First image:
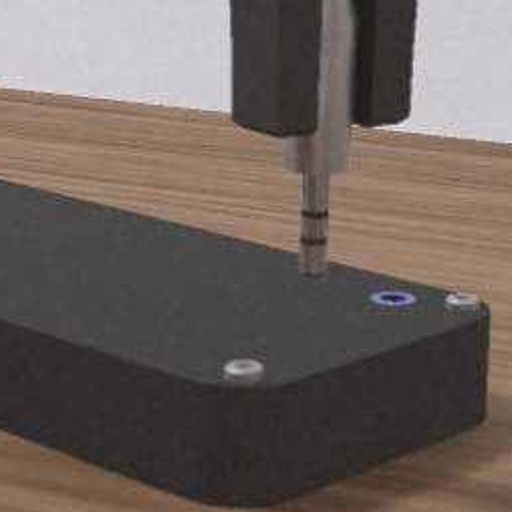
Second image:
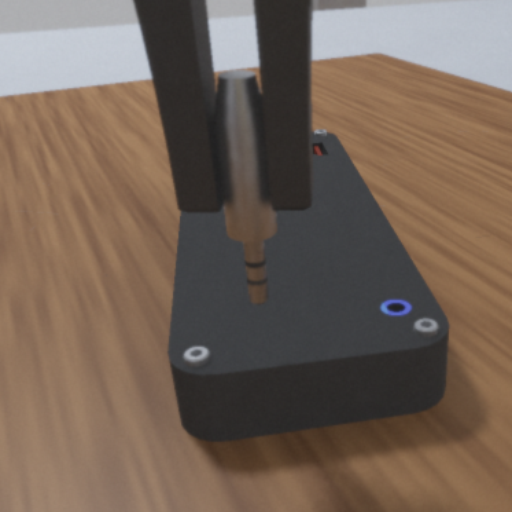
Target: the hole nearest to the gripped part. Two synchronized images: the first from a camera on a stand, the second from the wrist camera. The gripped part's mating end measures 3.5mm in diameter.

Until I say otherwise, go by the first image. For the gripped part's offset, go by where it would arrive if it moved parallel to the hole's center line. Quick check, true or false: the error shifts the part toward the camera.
True
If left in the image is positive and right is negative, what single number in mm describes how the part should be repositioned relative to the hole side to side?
-11 mm
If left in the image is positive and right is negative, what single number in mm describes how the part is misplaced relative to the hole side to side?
+11 mm
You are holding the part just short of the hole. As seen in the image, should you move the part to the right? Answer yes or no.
Yes
